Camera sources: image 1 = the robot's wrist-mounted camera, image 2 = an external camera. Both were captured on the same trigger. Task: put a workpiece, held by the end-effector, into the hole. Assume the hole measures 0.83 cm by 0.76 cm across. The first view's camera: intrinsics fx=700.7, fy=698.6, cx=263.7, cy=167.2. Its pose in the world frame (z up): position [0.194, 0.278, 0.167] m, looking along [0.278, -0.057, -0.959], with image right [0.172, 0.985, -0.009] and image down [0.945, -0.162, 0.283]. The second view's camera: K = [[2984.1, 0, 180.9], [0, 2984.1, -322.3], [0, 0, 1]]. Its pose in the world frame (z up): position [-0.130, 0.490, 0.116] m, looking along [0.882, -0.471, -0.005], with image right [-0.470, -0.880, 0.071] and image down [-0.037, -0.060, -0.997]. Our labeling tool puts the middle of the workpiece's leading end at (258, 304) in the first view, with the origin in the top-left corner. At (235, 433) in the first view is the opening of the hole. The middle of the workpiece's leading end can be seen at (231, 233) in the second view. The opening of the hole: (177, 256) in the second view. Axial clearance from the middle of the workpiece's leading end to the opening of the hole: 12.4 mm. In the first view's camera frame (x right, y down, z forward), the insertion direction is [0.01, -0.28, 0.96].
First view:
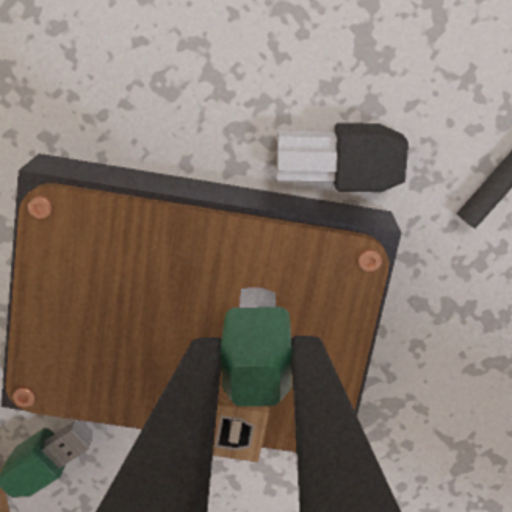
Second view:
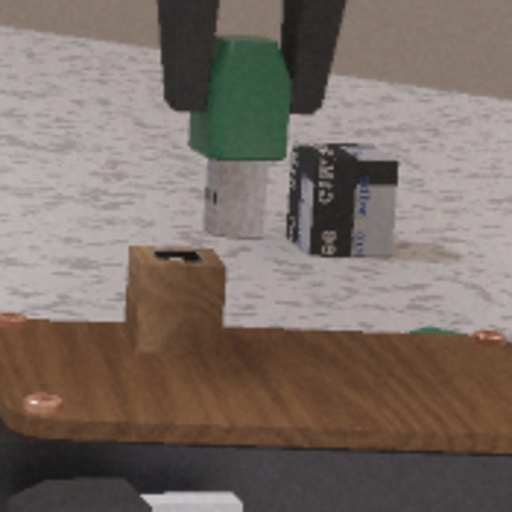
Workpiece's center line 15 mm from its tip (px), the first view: (257, 341)
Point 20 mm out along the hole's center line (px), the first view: (230, 492)
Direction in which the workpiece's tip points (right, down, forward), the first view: [0.01, -0.30, 0.95]
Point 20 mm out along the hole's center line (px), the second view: (186, 136)
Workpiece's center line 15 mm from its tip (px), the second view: (238, 135)
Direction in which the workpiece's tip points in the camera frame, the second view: [-0.07, 1.00, -0.01]
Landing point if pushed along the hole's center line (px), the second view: (225, 314)
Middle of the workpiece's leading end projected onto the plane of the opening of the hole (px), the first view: (259, 279)
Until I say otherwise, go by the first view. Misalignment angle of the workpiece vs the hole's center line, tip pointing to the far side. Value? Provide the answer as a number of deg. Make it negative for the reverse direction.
-1
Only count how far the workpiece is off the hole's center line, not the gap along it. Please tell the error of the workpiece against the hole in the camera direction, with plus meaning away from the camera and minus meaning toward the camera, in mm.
-42.7 mm
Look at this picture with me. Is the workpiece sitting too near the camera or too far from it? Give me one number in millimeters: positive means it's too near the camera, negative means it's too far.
+42.7 mm
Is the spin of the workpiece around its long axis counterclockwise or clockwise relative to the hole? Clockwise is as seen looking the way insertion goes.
Counterclockwise
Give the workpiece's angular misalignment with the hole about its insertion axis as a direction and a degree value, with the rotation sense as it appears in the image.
anticlockwise 11 deg
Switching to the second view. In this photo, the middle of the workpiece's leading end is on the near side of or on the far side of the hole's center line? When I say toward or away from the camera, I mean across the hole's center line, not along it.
Near side
